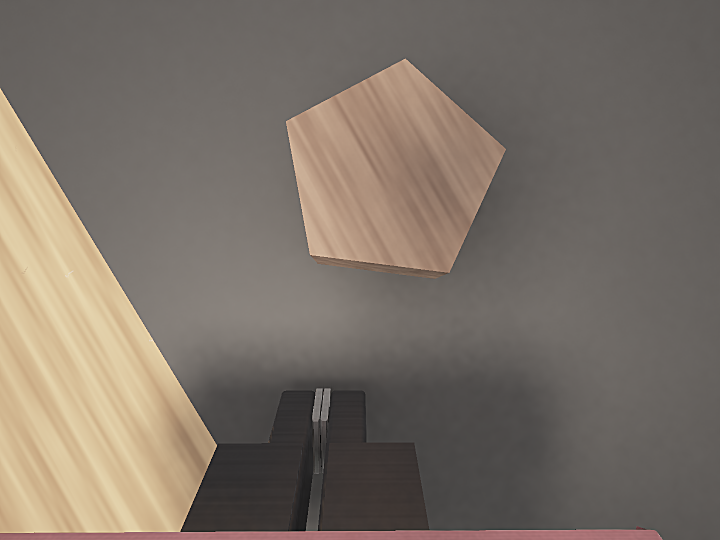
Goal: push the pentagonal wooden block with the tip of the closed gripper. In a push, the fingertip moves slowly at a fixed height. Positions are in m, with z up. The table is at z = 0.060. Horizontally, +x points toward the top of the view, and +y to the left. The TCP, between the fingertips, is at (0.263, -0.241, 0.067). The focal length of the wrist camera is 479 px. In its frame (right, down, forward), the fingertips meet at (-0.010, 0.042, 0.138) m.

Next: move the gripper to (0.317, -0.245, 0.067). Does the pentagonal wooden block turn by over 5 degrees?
Yes.

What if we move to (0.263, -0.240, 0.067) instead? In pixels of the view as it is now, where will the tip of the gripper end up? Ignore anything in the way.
(321, 413)

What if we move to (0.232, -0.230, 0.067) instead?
(284, 525)
